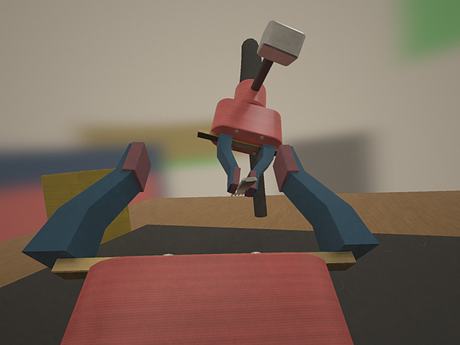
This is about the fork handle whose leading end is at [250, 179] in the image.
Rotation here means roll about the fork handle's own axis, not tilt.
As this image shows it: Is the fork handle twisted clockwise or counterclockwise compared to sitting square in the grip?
counterclockwise
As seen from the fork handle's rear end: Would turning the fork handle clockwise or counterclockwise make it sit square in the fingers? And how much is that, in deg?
counterclockwise, 18 degrees
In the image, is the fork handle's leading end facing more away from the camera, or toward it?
toward
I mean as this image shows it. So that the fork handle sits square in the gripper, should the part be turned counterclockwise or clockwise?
clockwise
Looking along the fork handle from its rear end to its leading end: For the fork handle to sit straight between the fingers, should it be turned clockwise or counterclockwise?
counterclockwise
